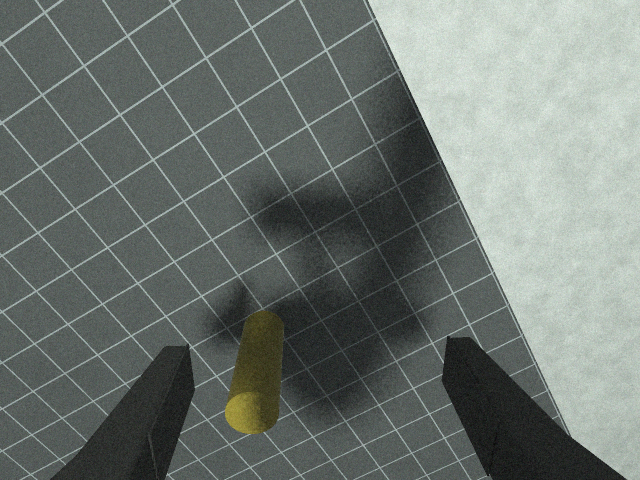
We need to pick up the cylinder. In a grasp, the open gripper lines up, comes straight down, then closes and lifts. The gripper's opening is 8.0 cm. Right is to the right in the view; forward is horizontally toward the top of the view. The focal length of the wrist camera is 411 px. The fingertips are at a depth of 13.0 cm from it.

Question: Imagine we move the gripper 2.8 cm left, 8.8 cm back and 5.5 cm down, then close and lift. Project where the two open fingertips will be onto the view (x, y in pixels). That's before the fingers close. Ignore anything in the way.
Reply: [182, 442] and [338, 435]

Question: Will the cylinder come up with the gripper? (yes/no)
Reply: no

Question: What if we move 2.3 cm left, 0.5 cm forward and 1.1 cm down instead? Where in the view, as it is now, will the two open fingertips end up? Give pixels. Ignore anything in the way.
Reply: [127, 336] and [367, 329]

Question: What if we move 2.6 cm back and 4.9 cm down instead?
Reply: [224, 343] and [402, 338]

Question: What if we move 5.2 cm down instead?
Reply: [221, 289] and [405, 285]

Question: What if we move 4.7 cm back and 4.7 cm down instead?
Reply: [228, 386] and [400, 380]

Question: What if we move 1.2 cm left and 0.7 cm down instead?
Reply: [158, 355] and [401, 347]

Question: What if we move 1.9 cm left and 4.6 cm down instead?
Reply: [173, 296] and [364, 292]
